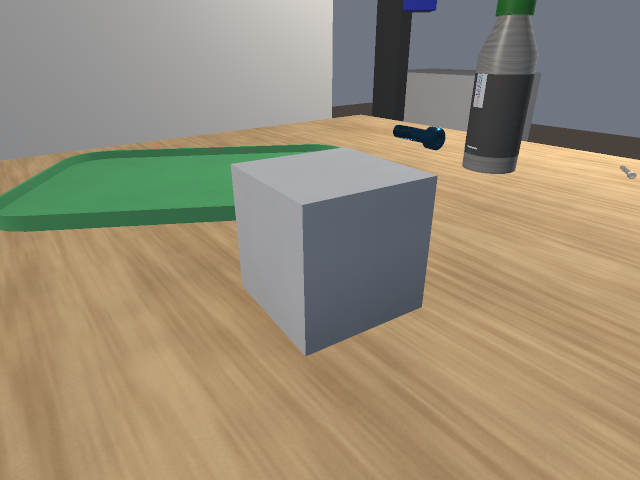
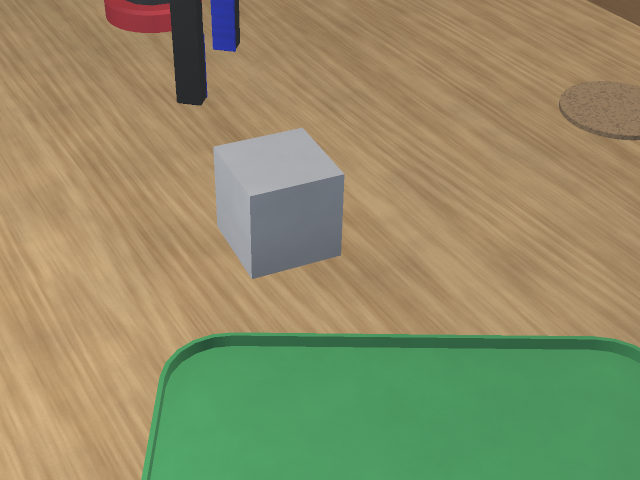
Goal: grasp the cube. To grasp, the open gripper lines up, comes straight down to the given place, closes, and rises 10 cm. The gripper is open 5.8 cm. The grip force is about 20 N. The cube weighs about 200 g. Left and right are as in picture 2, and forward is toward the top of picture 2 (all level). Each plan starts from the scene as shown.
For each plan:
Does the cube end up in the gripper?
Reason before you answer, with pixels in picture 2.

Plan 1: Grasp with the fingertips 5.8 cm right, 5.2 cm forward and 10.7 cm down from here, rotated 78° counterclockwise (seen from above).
Open fingertips: (271, 172) and (349, 191)
Their height above the table: 1.4 cm
Way in: clear.
Between the pads: nothing. They close 0.3 cm to the side of it.
Answer: No.

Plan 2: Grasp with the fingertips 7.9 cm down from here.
Open fingertips: (202, 214) and (228, 164)
Their height above the table: 4.1 cm
Way in: clear.
The fingers overlap it by 1.9 cm from their tips.
They meet a corner or a slope.
That's too steep for friction to hold.
Answer: No.
